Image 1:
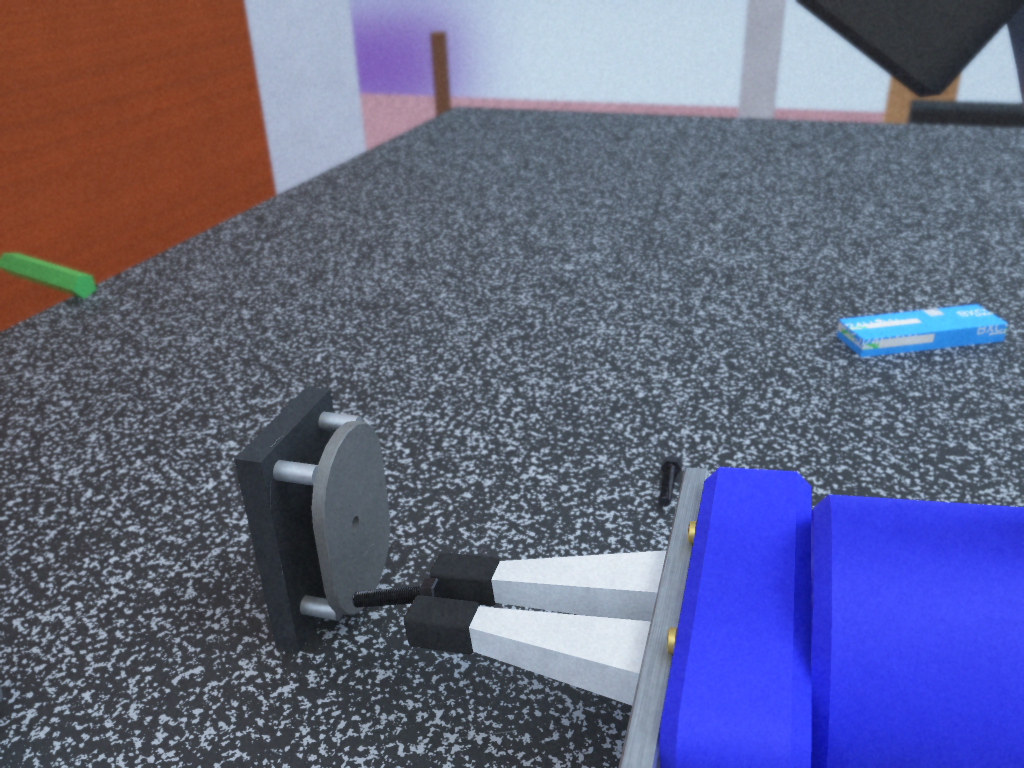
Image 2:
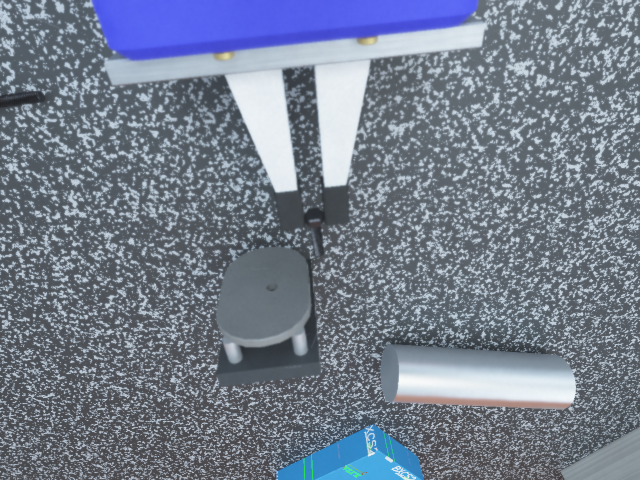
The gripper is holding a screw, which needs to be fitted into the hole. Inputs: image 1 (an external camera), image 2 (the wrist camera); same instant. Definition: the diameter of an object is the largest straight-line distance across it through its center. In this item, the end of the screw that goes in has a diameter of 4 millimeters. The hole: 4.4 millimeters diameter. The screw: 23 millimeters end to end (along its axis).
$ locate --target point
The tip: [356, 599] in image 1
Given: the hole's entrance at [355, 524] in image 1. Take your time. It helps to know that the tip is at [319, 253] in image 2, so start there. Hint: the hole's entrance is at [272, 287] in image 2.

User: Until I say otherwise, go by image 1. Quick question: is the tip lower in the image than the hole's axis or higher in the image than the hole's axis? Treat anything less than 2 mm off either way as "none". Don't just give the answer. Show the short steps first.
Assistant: Tip at [356, 599], hole at [355, 524]
Gap along the axis ≈ 8.5 mm
Pushed straight in, it lands at [324, 593]
Its miss has a component of 73.2 px toward the bottom of the picture
Scale that way ≈ 4.07 px/mm
Offset = 73.2 / 4.07 = 18.0 mm
Answer: lower
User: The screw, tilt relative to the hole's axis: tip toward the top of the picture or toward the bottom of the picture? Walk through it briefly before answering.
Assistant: Tip at [356, 599]
20 mm back along its center line: [428, 594]
If it were straight, that would be at [433, 613]
The difference has a component of 18.7 px toward the top of the picture
At about 4.41 px/mm, that's 18.7 / 4.41 = 4.2 mm
Its tail end leans asin(4.2 / 20) = 12° that way, so its tip points toward the bottom of the picture
Answer: down
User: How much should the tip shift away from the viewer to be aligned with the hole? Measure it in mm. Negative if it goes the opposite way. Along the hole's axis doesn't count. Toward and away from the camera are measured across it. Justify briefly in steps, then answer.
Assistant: Image 1: tip at [356, 599], hole at [355, 524]
Image 2: tip at [319, 253], hole at [272, 287]
Let g be the gap along the axis, d the offset away from image 1's camera, and s the offset downward in image 1
s ≈ 18.0 mm
In image 1 it looks 3.5 mm out along the axis: 0.92 g + 0.4 d - 0.02 s = 3.5
In image 2 it looks 20.4 mm across the axis (right is positive): -0.61 d + 0.79 s = 20.4
Solving: g = 8.6 mm, d = -10.1 mm
Answer: +10.1
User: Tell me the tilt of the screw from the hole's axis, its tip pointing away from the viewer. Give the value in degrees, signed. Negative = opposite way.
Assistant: +11
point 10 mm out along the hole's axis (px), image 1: [390, 530]
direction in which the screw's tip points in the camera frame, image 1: [-0.91, 0.16, 0.38]
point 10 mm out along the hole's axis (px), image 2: [267, 266]
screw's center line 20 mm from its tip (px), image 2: [314, 219]
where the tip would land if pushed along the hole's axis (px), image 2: [321, 270]
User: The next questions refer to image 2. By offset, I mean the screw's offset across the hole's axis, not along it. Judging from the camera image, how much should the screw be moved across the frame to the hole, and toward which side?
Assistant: 20.1 mm toward the left
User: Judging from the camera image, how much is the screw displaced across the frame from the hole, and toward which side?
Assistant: 20.1 mm toward the right
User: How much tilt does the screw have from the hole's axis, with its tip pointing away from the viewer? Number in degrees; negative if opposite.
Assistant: +16
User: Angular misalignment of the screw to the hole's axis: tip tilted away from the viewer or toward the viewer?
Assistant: away
